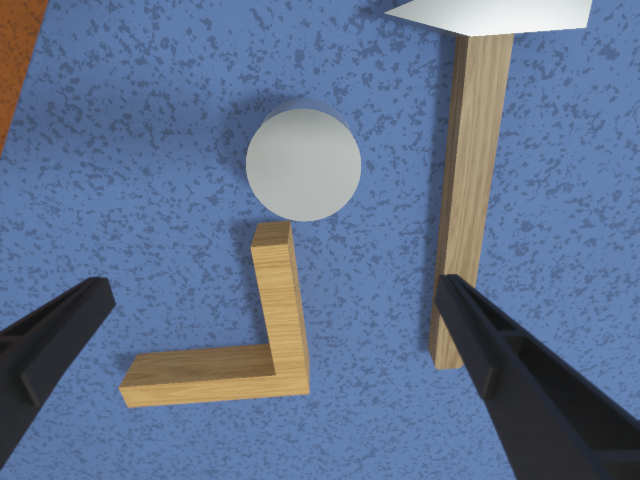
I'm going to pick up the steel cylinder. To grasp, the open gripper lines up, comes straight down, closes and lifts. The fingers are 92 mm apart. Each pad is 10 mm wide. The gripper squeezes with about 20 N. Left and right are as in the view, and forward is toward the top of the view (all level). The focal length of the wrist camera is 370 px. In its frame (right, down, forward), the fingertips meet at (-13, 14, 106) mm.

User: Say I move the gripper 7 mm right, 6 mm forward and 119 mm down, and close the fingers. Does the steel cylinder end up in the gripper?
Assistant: Yes.

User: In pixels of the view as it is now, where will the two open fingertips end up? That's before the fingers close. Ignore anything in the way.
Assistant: (223, 158) and (386, 158)

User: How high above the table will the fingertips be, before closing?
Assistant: 25 mm

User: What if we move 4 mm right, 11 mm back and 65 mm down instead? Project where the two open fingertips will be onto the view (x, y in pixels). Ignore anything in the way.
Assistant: (196, 226) and (399, 224)

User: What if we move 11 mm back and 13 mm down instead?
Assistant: (139, 295) and (420, 292)

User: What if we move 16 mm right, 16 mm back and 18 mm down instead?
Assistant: (195, 297) and (459, 295)
